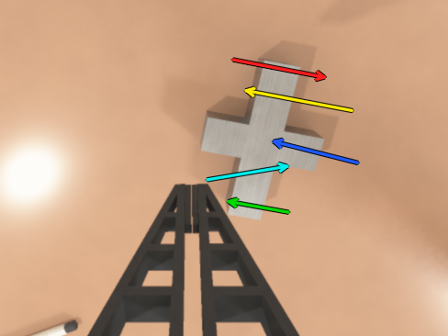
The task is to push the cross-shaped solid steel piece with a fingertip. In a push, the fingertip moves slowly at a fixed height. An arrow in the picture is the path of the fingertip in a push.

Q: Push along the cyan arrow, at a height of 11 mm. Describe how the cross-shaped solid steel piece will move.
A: It slides, and turns counterclockwise by about 45° (seen from above).
